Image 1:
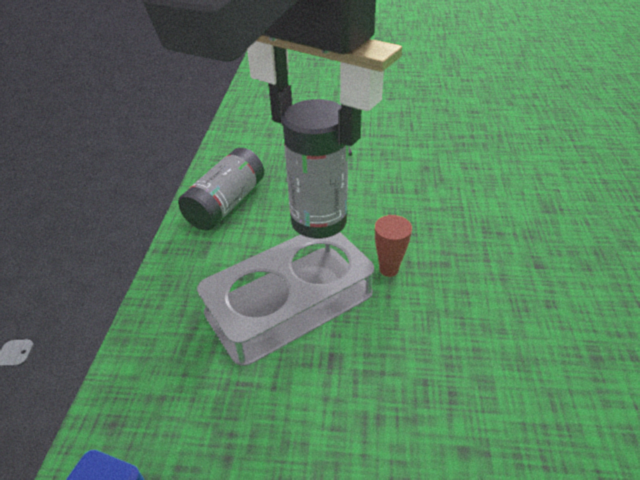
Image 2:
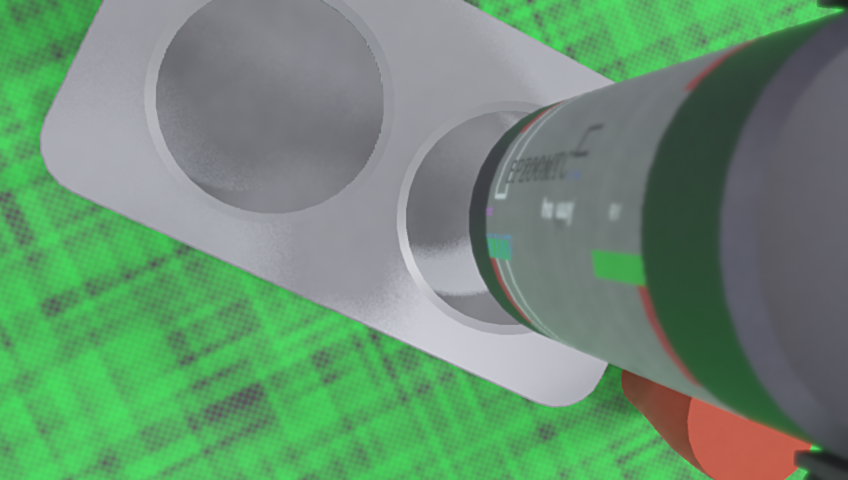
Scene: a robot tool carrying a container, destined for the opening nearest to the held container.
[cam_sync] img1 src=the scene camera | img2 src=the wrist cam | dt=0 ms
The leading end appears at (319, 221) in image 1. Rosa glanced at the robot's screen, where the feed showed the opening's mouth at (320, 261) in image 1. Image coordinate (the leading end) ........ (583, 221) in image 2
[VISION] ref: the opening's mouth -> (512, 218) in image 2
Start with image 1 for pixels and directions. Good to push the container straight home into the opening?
Yes. It's lined up and straight, so push it straight in.
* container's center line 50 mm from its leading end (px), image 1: (317, 164)
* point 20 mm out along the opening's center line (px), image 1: (319, 243)
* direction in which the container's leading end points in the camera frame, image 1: [0.02, 0.73, 0.68]
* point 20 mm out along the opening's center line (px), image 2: (542, 219)
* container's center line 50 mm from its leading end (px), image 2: (732, 227)
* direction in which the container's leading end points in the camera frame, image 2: [-0.20, -0.04, 0.98]
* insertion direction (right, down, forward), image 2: [-0.20, -0.04, 0.98]
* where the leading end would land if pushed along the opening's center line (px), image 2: (513, 218)
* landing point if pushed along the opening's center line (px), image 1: (320, 261)
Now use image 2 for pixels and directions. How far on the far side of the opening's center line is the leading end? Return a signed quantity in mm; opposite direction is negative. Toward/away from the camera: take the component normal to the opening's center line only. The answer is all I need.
0.3
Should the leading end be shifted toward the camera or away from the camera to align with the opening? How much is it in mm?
toward, 0.3 mm
